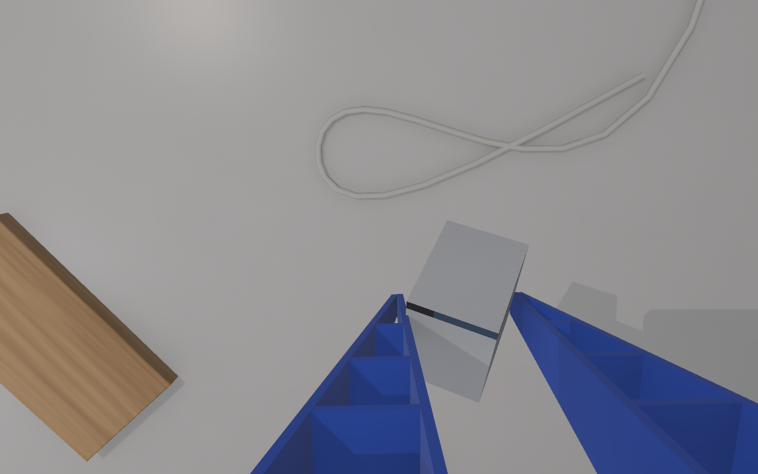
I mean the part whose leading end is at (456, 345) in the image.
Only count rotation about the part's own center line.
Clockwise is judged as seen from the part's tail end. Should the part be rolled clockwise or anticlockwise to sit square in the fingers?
anticlockwise
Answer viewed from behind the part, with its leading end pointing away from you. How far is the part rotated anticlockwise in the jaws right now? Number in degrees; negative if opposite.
-25
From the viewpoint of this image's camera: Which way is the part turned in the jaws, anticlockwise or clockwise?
clockwise
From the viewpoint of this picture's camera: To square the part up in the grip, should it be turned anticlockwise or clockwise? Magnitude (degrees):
anticlockwise, 25°
